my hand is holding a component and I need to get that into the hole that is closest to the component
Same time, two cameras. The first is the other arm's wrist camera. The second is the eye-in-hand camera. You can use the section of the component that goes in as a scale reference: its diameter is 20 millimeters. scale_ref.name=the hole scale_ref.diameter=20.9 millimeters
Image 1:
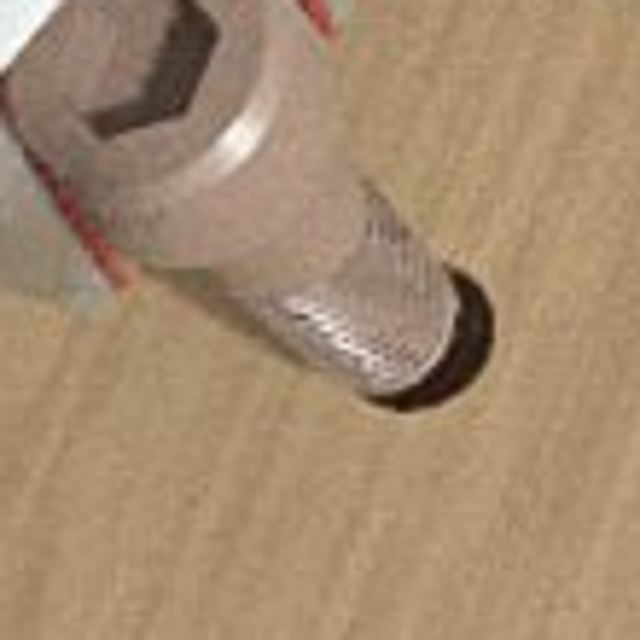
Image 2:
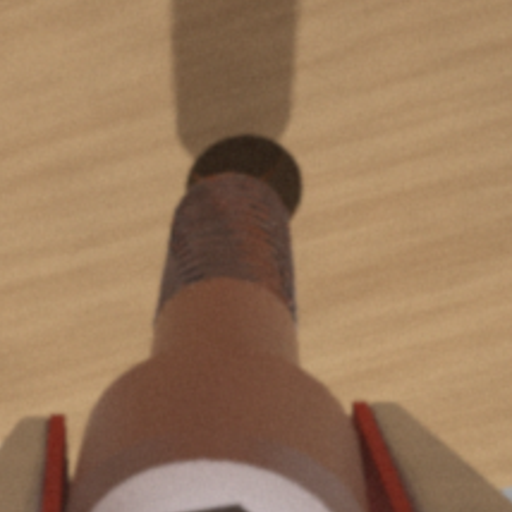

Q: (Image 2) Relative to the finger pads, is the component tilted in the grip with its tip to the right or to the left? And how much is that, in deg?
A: 8° right
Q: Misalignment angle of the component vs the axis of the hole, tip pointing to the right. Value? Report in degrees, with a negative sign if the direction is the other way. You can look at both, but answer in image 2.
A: 6
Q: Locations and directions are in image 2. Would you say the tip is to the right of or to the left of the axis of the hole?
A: Left
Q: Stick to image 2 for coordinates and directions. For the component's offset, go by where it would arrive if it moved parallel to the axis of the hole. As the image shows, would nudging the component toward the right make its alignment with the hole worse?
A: No
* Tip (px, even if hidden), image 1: [380, 319]
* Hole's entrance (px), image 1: [415, 334]
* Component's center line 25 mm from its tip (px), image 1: [313, 248]
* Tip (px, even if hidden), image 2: [230, 226]
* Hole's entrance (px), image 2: [244, 190]
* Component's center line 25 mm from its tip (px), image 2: [226, 300]
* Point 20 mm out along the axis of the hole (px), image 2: [255, 239]
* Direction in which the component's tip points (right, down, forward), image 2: [0.11, -0.44, 0.89]
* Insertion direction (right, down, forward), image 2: [0.01, -0.43, 0.90]
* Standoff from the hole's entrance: 12.5 mm
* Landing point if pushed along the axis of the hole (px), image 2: [224, 195]
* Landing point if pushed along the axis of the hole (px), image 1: [405, 359]
